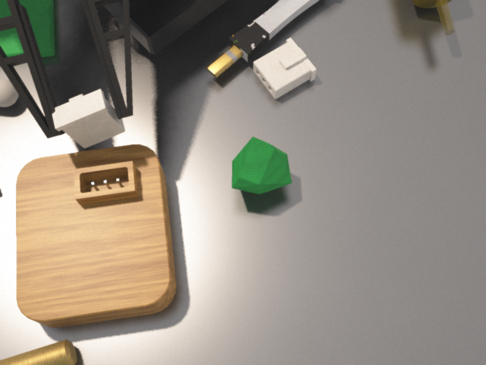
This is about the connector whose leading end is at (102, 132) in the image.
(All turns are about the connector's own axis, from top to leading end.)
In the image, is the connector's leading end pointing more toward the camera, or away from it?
away
